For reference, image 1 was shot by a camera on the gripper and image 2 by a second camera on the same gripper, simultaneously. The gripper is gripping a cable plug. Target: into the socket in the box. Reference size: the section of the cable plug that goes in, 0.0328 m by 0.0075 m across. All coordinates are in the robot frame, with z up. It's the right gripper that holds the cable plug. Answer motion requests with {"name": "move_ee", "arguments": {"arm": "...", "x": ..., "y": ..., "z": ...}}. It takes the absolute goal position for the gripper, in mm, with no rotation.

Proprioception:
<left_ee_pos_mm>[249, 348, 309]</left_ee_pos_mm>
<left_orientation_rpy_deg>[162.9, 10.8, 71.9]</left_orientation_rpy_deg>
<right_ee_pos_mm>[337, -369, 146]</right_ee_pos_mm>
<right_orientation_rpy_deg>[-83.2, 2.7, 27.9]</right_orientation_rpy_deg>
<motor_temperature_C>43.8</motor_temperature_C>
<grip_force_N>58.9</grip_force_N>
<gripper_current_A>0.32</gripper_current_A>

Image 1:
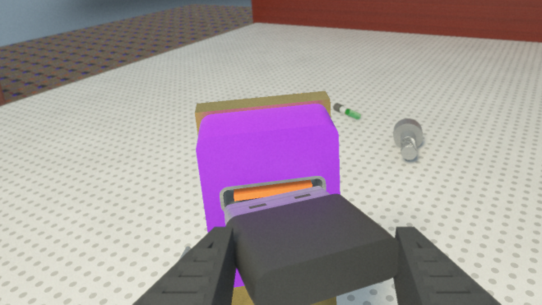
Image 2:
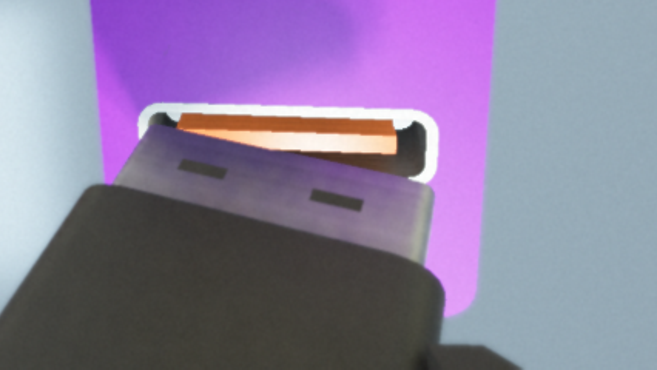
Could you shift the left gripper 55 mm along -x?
{"name": "move_ee", "arguments": {"arm": "left", "x": 194, "y": 348, "z": 309}}
